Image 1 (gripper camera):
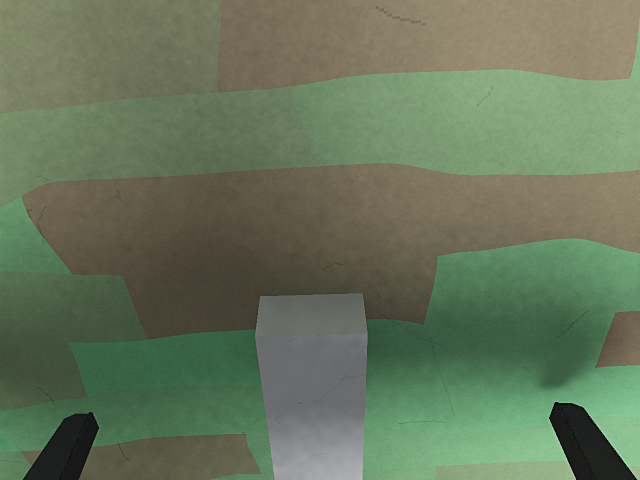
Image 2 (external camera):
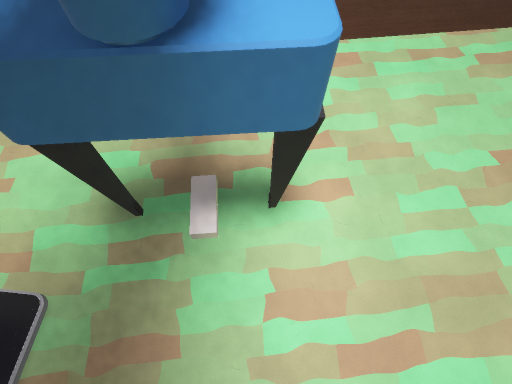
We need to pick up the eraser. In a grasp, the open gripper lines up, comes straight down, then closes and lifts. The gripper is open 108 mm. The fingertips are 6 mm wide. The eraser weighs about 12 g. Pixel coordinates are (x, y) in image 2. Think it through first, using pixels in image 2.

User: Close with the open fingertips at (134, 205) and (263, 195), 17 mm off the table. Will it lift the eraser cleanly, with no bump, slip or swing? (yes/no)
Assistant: Way in: clear.
Between the pads: nothing. They close 5 mm short of it.
Answer: no
